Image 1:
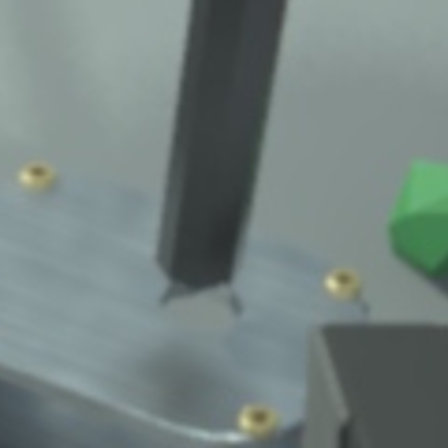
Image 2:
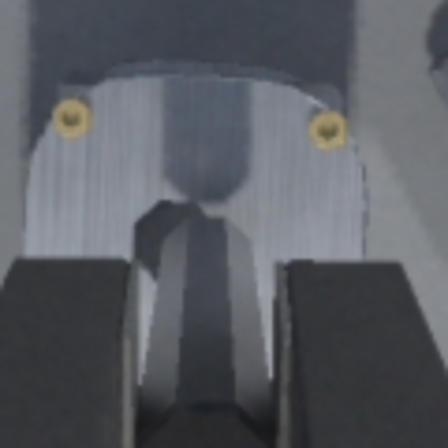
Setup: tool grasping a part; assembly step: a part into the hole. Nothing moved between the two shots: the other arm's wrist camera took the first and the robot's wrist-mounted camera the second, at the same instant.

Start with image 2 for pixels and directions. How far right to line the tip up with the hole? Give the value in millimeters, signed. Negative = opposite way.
-3.8

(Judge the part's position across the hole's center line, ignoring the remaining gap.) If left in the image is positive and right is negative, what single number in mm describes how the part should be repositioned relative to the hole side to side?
+3.8 mm
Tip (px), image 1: (198, 266)
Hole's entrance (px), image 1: (201, 304)
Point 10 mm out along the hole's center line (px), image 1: (211, 244)
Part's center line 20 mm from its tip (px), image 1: (218, 135)
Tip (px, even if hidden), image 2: (207, 257)
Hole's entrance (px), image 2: (175, 243)
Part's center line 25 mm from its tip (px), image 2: (206, 299)
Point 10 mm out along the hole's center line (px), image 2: (173, 257)
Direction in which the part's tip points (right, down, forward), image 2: [0.03, -0.17, 0.98]
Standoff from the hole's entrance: 9.0 mm
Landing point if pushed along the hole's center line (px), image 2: (207, 245)
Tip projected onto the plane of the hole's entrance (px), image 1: (189, 321)

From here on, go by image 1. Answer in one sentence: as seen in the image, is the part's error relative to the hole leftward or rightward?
Its error is leftward.
